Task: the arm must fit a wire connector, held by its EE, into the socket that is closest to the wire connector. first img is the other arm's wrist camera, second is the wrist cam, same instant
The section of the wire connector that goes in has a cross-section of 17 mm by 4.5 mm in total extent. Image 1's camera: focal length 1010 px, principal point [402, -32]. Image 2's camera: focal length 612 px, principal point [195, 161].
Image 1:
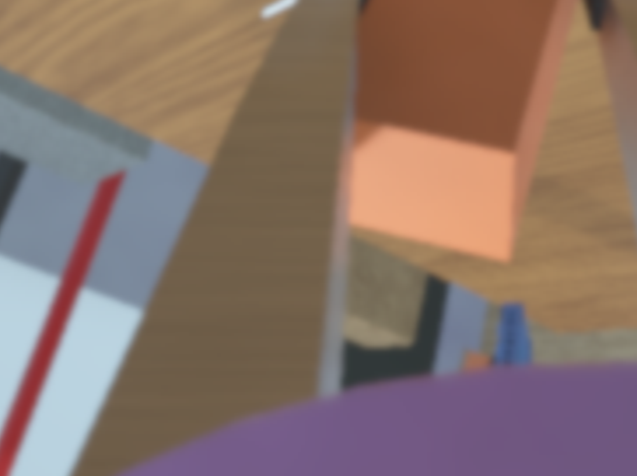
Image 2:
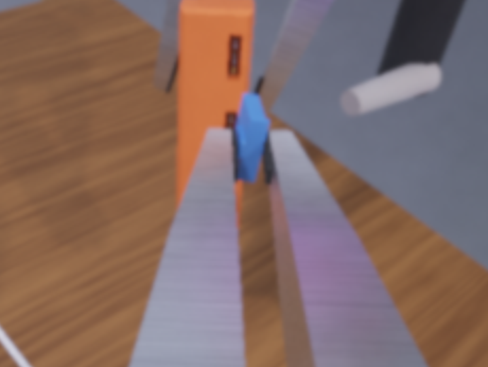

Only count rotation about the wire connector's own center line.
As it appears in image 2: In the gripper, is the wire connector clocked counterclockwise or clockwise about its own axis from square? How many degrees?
8° clockwise

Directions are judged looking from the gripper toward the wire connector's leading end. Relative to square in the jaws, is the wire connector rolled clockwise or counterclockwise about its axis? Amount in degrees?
8° clockwise

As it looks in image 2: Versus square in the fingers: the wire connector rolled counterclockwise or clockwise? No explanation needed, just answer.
Clockwise

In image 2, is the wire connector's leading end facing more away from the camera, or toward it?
Away

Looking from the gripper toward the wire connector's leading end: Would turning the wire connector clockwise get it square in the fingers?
No
